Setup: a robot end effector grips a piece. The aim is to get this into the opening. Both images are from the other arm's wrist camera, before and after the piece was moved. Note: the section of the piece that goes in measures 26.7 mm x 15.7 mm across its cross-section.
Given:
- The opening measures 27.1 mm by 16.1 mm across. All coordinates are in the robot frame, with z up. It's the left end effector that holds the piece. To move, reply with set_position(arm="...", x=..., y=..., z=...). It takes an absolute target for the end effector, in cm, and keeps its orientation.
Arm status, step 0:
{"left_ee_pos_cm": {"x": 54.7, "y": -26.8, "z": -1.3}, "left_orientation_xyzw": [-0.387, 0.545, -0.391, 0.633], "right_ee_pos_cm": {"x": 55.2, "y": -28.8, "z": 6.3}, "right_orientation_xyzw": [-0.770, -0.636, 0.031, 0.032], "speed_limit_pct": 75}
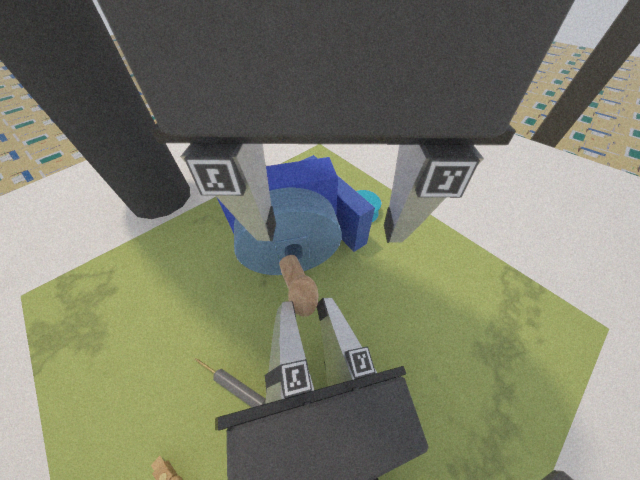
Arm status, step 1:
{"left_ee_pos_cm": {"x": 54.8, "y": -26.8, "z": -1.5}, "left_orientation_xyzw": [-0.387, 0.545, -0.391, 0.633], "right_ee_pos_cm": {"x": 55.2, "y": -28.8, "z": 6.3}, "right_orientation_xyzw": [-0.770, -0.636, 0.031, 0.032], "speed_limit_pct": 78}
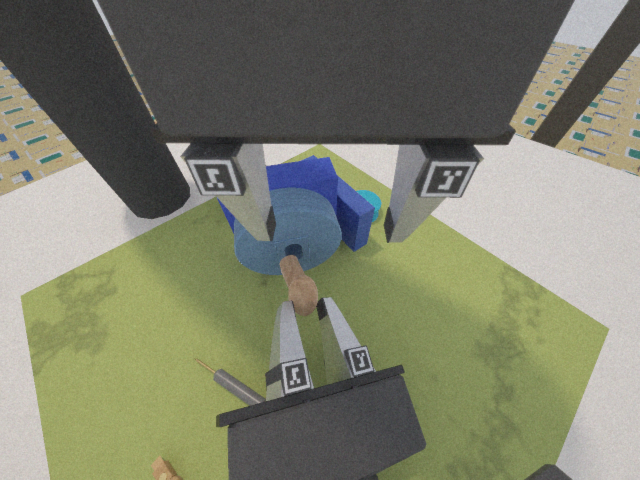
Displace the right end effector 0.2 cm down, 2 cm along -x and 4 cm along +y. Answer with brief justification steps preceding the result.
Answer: Now at {"x": 55.2, "y": -28.8, "z": 6.3}
Move by {"x": -2.0, "y": 4.0, "z": -0.2}
x: 55.2 - 2.0 = 53.2
y: -28.8 + 4.0 = -24.8
z: 6.3 - 0.2 = 6.1
=> set_position(arm="right", x=53.2, y=-24.8, z=6.1)
